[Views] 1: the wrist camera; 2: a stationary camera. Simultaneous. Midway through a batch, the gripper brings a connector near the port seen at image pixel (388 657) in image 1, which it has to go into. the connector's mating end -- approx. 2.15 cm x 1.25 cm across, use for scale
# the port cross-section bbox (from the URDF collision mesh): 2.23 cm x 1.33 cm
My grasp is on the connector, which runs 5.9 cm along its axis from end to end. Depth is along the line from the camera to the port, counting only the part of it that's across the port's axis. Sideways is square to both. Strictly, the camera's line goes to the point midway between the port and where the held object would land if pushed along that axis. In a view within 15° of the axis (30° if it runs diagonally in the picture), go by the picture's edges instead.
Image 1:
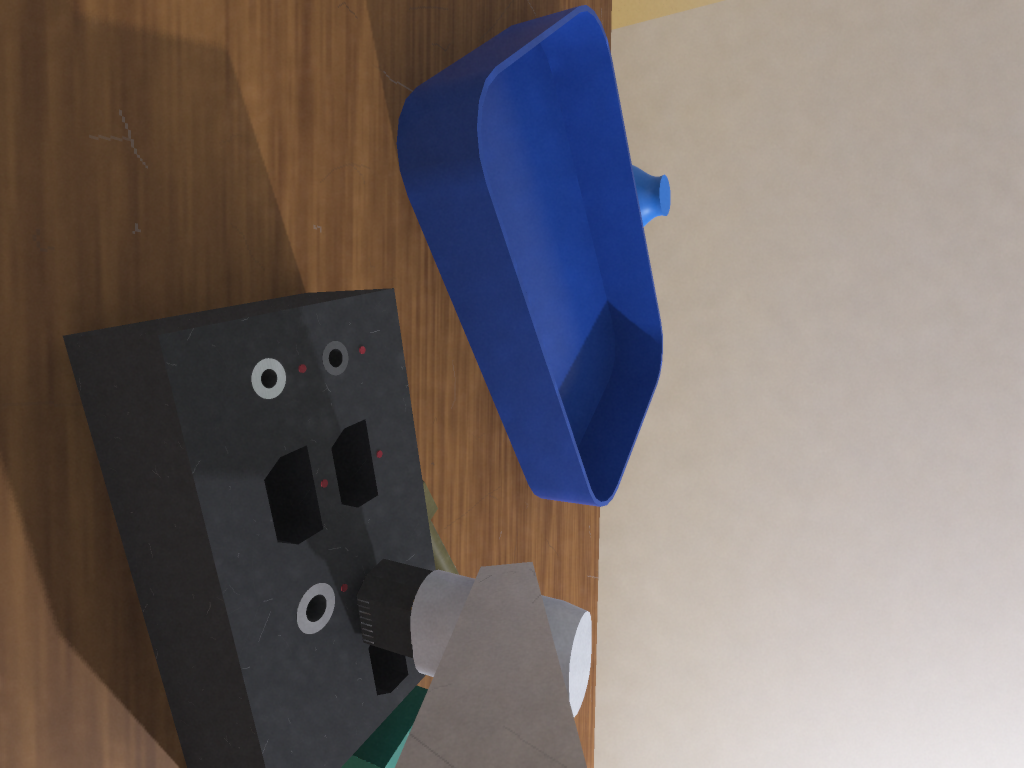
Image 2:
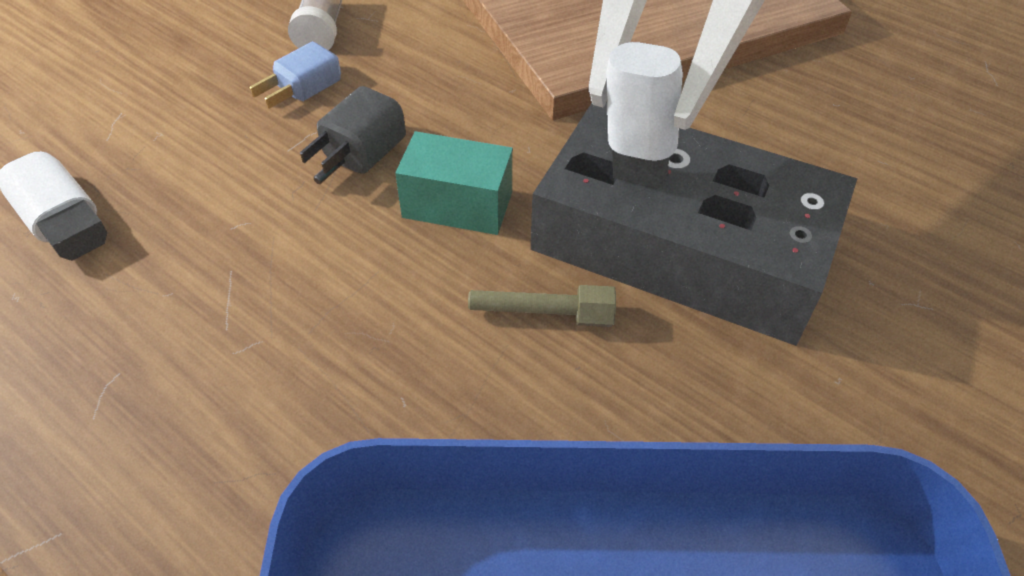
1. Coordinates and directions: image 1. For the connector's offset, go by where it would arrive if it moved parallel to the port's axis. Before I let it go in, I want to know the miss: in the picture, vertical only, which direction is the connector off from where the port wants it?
Up
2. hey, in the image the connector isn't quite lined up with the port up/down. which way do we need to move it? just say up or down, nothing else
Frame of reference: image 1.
down
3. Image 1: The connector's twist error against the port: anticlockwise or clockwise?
The twist error is anticlockwise.
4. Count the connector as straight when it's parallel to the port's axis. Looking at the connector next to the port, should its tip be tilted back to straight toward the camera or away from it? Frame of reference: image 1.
Its tip should be tilted back away from the camera.
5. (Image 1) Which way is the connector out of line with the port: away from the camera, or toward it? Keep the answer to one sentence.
It is out of line toward the camera.
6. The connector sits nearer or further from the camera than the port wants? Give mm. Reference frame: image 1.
Nearer, 16.6 mm.
